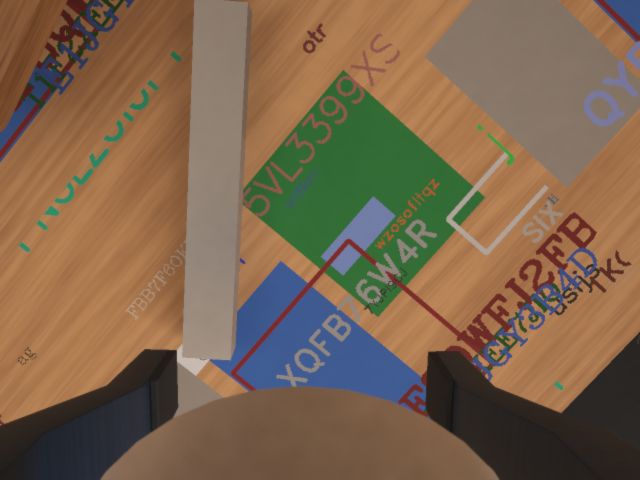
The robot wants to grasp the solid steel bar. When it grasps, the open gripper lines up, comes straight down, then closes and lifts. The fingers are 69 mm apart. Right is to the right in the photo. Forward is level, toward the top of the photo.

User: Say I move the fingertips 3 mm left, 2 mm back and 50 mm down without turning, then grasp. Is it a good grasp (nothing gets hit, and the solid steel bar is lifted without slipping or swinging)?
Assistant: No
